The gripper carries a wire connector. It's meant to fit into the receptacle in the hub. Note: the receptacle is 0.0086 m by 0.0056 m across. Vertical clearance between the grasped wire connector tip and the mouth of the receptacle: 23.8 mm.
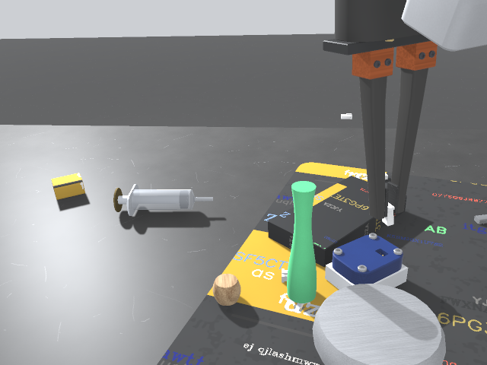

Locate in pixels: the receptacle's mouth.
(381,252)
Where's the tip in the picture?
(387,222)
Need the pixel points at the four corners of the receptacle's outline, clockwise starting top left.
(374,250), (380,248), (388,253), (383,256)
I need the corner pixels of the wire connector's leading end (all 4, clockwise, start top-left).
(381,221), (388,219), (394,224), (387,226)
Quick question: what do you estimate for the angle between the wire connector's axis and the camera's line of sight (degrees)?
58
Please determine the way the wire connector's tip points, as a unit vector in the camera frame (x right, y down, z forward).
[0.17, 0.89, 0.42]
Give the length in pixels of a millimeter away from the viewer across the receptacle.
0.8
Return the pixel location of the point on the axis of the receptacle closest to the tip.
(384,224)
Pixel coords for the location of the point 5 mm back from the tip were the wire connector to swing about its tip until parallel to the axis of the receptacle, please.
(388,216)
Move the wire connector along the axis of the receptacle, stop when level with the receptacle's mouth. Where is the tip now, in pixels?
(384,250)
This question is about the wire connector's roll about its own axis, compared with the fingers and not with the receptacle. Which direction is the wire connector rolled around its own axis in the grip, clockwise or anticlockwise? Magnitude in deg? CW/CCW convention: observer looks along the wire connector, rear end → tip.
Hard to tell from this view: probably between 38° clockwise and 1° clockwise. I'd look again from closer, or from another side.
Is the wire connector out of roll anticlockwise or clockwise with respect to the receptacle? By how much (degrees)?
Unclear from this view: somewhere between 20° clockwise and 17° anticlockwise. I'd look again from closer, or from another side.
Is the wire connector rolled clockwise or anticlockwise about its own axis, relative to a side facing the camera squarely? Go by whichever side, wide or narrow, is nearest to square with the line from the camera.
Anticlockwise
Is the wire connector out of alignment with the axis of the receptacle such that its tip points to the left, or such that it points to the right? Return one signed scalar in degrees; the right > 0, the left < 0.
7
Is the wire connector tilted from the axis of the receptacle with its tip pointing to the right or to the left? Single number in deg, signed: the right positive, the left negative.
7
